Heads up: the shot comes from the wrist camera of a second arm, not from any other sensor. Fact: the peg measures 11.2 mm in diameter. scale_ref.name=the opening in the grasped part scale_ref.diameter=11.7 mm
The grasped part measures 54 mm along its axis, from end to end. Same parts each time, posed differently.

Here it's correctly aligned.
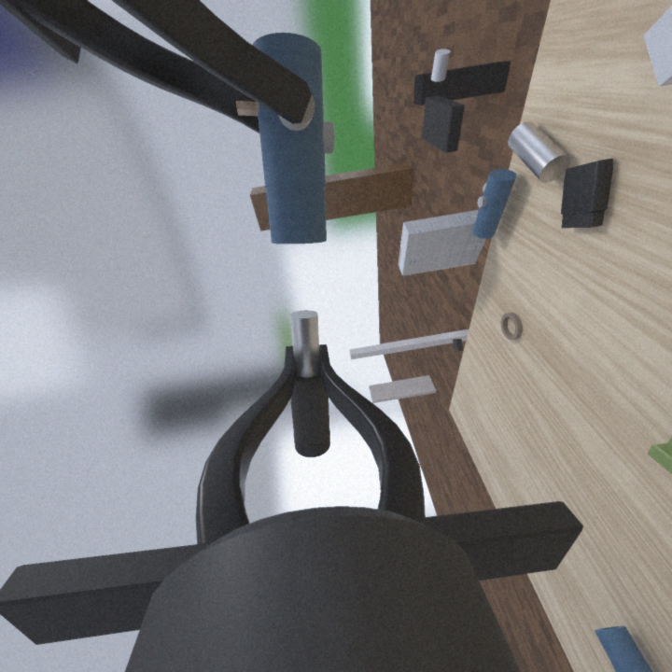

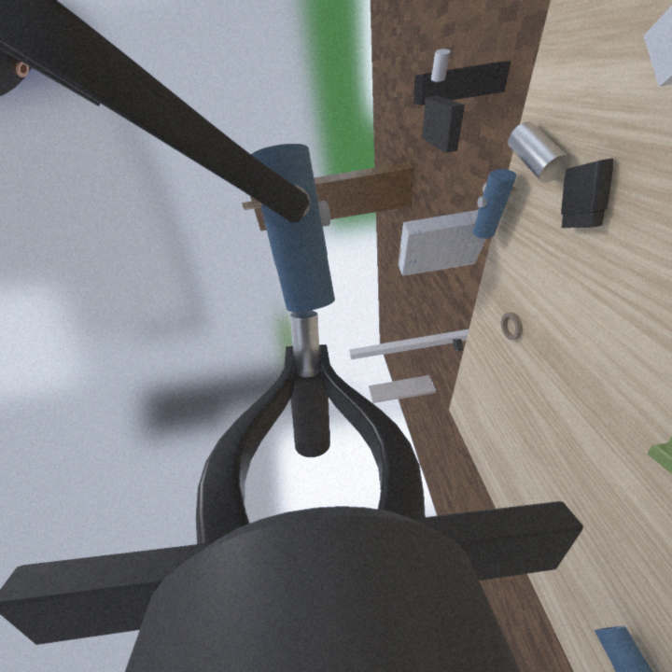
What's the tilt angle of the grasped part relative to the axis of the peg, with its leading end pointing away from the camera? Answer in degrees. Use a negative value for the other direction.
-3

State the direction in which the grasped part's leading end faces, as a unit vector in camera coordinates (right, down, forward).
[0.17, 0.92, 0.34]

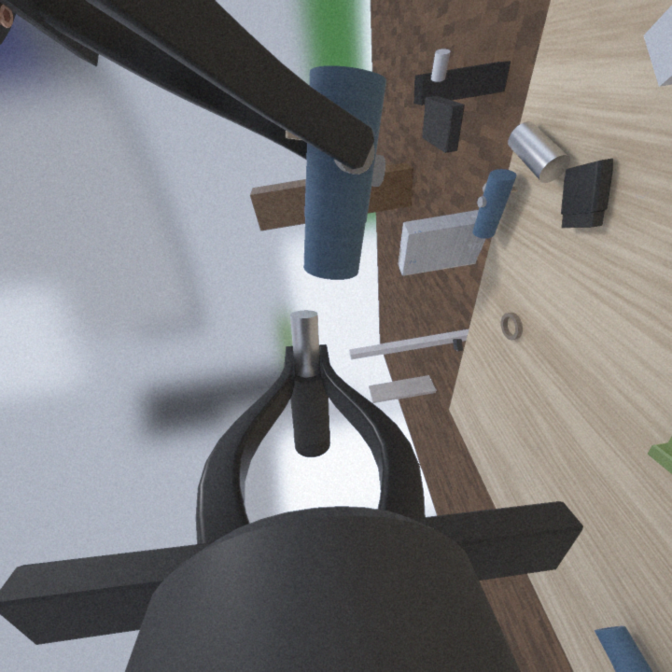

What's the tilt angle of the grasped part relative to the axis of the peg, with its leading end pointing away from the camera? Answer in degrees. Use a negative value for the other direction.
10

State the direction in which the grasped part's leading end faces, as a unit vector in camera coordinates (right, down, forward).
[-0.09, 0.85, 0.52]

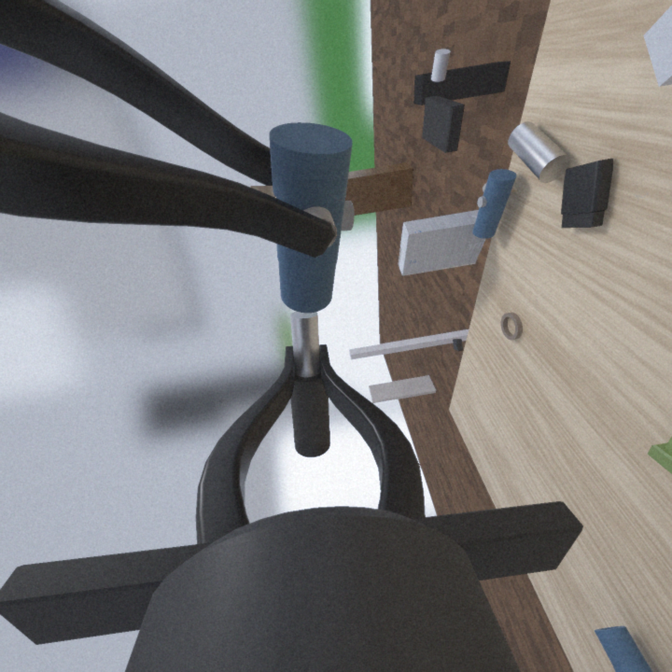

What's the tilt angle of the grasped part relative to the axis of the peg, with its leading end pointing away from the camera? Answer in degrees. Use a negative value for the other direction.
30

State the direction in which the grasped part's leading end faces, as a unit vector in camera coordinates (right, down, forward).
[-0.10, 0.62, 0.78]

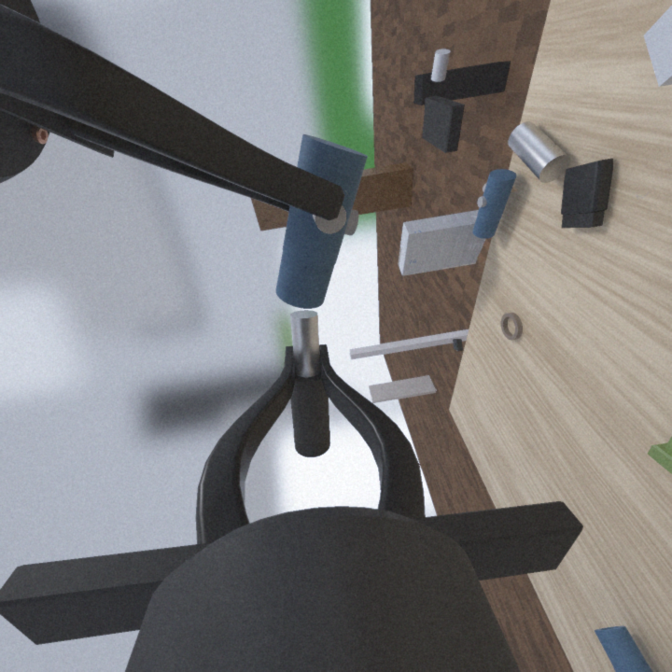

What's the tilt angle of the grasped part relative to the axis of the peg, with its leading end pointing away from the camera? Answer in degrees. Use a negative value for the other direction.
16

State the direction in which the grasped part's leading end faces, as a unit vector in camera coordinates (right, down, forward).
[-0.27, 0.78, 0.57]

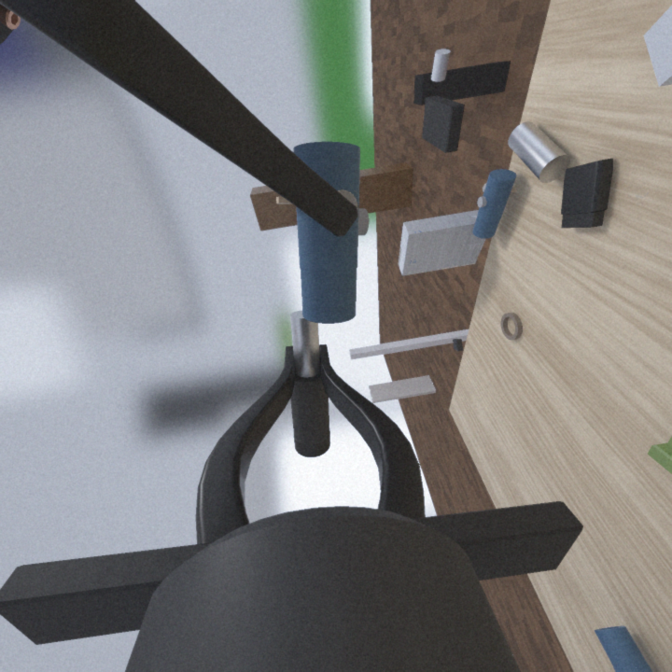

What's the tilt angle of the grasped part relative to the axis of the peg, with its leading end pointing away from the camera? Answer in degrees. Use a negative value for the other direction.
0

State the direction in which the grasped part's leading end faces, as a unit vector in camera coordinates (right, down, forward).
[0.01, 0.93, 0.38]

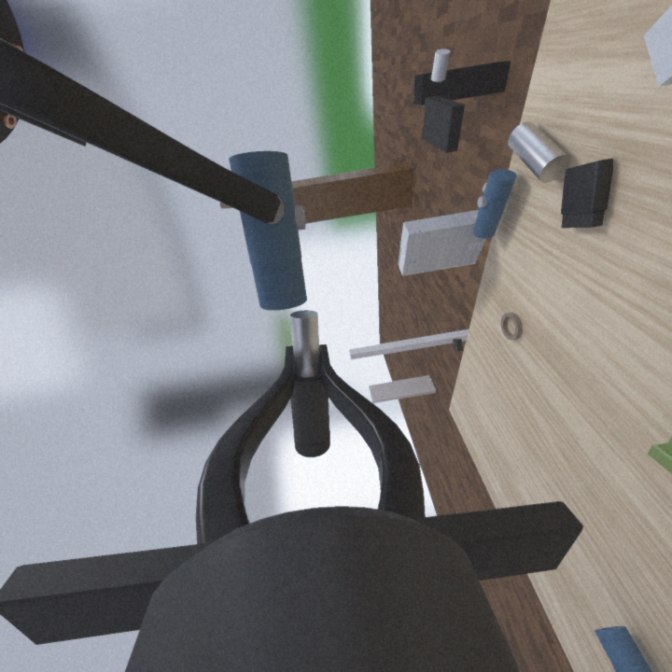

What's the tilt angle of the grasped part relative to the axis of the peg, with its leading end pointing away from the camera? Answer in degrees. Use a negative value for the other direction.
0

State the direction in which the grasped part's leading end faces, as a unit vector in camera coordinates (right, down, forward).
[0.10, 0.92, 0.39]

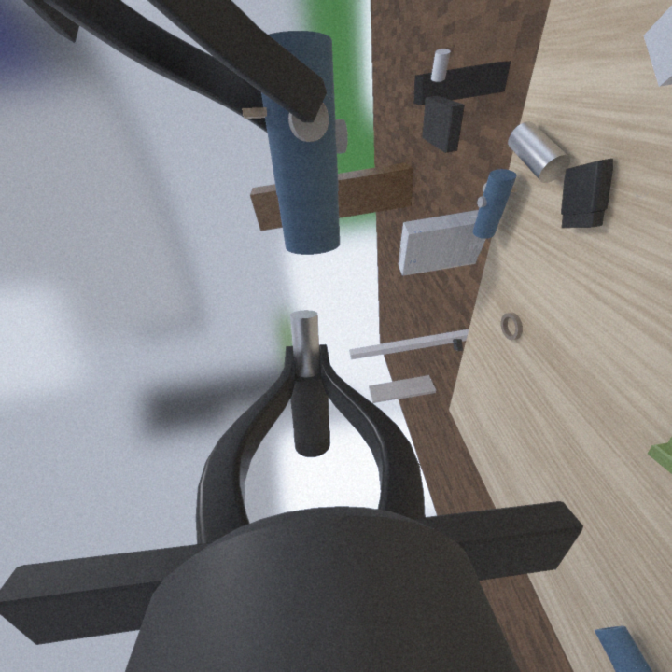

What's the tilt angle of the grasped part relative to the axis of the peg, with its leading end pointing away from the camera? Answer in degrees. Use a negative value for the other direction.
11

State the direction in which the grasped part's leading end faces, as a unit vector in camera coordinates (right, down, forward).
[0.05, 0.83, 0.56]
